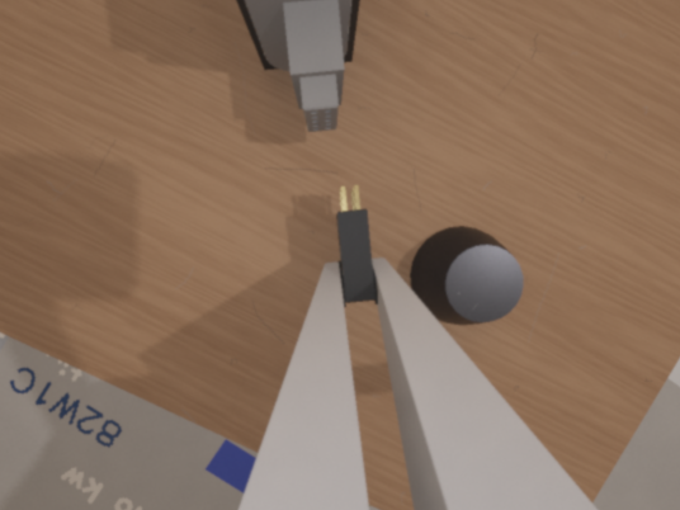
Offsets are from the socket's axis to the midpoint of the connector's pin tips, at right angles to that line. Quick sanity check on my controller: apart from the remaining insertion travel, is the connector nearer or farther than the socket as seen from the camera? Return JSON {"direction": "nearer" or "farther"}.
{"direction": "farther"}
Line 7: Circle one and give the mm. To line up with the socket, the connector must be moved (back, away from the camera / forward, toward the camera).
Forward, toward the camera, 6.4 mm
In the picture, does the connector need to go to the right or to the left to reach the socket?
It needs to go to the left.
